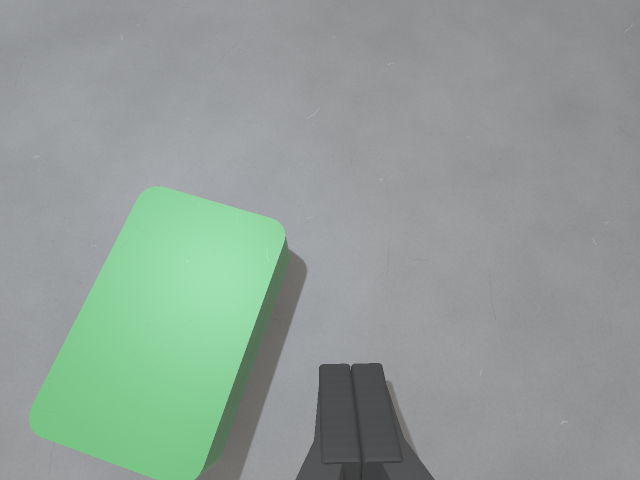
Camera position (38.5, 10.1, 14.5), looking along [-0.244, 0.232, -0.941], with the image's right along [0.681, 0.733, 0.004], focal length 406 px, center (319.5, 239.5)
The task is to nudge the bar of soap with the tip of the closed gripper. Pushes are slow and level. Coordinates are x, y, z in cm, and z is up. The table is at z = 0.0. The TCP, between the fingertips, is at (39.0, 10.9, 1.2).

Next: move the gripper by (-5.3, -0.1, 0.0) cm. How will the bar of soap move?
It slides, and turns counterclockwise by about 25° (seen from above).
